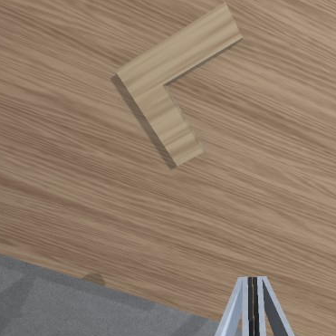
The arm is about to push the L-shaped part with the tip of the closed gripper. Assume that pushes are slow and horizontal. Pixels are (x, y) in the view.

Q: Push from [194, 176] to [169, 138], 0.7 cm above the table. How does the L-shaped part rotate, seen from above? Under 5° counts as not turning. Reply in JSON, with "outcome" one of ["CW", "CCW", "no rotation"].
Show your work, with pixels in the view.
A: In the view, it goes mostly up.
The center of mass is at [176, 84].
The push's line passes left of the center of mass.
Pushing up, left of the center of mass, turns it clockwise.
Answer: {"outcome": "CW"}
